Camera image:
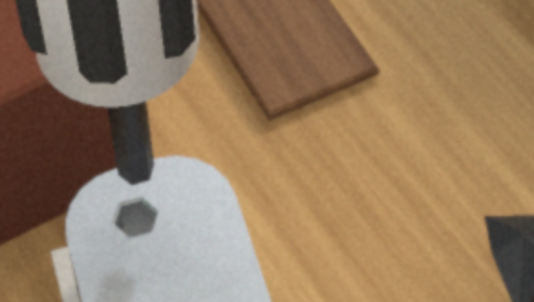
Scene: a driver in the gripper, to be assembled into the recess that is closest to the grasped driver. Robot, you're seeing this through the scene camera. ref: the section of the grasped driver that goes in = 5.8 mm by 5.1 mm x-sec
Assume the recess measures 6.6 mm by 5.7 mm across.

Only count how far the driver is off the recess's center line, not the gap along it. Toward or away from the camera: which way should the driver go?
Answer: Toward the camera

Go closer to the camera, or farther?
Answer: Closer.

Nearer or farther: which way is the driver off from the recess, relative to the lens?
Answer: Farther

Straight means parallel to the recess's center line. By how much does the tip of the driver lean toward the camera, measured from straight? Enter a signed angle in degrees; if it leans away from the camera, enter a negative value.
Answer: 2°

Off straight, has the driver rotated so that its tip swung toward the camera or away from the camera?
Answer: Toward the camera

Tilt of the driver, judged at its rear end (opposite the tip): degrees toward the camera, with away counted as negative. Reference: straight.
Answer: -2°

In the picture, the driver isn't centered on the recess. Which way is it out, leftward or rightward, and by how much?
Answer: Rightward, 1.2 mm

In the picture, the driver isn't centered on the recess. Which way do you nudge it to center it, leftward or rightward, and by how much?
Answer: Leftward, 1.2 mm
